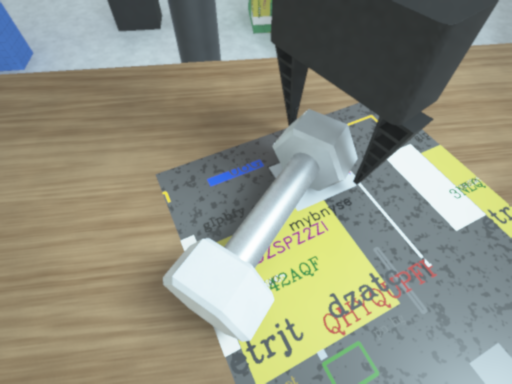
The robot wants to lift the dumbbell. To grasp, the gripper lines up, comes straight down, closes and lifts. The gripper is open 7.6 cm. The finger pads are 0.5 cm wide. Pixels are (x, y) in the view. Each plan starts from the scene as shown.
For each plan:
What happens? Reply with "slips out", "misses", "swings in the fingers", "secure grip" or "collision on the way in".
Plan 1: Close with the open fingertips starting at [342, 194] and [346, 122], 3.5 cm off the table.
slips out
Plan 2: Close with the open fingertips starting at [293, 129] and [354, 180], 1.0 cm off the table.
slips out
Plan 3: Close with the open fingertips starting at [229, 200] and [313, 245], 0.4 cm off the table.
secure grip
